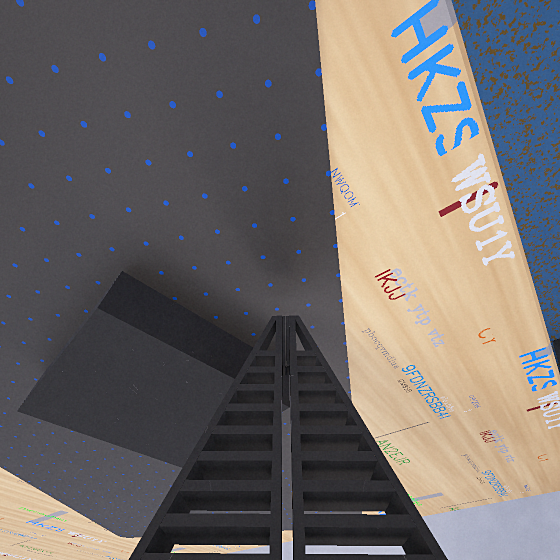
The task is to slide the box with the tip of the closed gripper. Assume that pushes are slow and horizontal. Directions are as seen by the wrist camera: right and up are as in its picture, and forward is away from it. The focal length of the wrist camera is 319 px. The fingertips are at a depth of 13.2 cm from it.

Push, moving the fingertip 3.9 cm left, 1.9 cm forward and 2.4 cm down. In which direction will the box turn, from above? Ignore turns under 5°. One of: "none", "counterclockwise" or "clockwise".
none
